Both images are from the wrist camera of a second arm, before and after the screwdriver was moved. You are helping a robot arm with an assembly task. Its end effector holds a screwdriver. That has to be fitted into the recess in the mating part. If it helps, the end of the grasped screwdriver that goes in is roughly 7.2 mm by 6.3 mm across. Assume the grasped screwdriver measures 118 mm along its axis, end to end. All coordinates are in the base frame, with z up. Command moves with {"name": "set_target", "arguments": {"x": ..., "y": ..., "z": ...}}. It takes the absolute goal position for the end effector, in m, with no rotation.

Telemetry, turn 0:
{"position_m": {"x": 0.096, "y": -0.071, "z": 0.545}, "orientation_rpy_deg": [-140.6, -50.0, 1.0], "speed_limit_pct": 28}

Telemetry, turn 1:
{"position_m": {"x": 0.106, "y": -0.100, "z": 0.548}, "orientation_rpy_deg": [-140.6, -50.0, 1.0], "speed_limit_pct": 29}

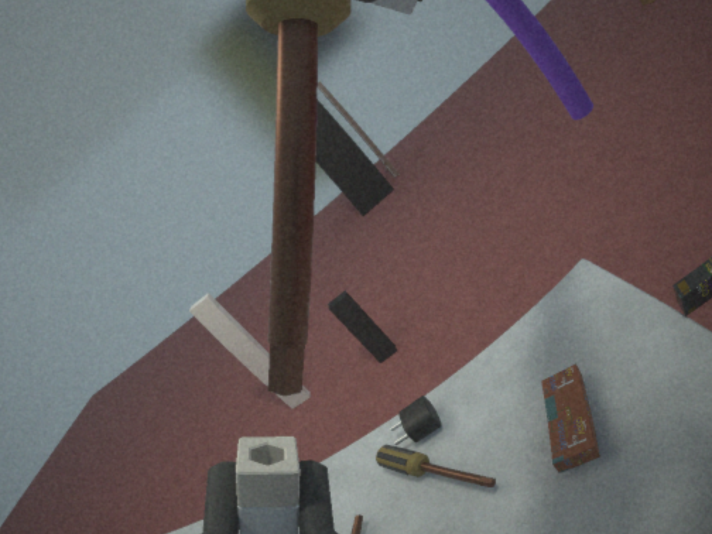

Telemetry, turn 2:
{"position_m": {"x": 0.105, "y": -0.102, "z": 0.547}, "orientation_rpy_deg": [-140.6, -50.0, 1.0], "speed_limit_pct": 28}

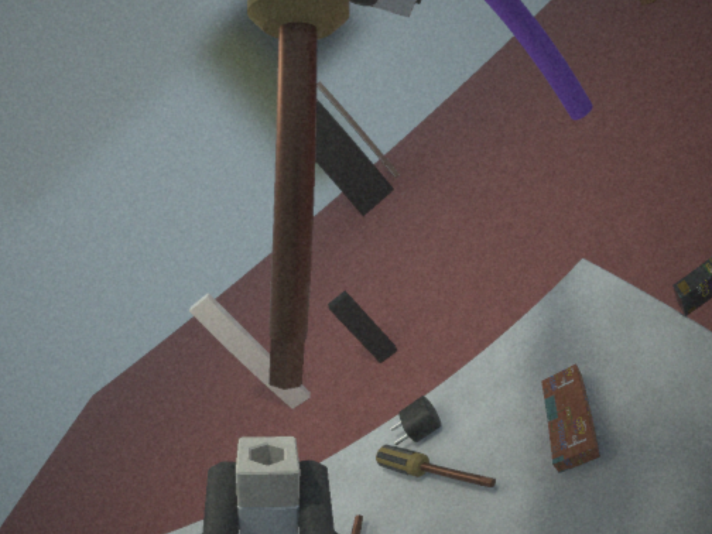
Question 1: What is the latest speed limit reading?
28%

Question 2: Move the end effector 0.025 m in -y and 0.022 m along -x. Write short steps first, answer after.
Now at {"x": 0.105, "y": -0.102, "z": 0.547}
Move by {"x": -0.022, "y": -0.025, "z": 0.000}
x: 0.105 - 0.022 = 0.083
y: -0.102 - 0.025 = -0.127
z: 0.547 + 0.000 = 0.547
So: {"name": "set_target", "arguments": {"x": 0.083, "y": -0.127, "z": 0.547}}
